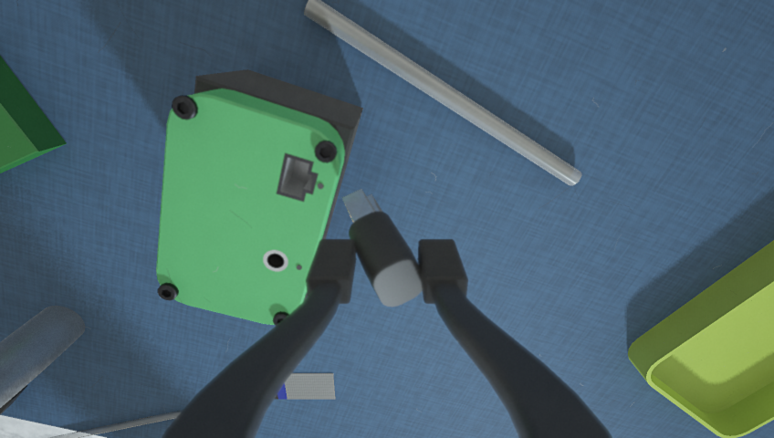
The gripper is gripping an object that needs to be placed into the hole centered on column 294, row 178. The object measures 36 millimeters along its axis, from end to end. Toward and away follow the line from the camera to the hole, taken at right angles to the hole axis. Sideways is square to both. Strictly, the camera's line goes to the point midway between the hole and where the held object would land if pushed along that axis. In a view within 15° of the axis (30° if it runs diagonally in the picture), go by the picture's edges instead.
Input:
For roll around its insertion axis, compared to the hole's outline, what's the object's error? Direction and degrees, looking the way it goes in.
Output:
Counterclockwise 37.4°
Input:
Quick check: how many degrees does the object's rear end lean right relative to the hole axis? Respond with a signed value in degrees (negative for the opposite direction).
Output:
21.4
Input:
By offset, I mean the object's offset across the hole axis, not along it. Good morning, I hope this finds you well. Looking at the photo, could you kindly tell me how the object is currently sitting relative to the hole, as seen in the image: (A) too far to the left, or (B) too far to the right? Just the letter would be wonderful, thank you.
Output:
B
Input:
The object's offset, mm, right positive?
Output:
21.5 mm
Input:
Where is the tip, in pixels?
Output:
(358, 207)
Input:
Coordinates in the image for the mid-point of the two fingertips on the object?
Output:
(387, 250)
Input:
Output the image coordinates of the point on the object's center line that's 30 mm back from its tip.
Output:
(390, 267)
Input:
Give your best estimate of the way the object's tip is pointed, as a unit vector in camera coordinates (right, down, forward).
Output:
[-0.33, -0.52, 0.78]
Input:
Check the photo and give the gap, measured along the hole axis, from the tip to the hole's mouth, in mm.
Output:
4.6 mm
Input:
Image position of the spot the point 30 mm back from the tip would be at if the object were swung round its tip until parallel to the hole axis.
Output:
(348, 255)
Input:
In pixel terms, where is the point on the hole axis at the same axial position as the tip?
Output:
(291, 182)
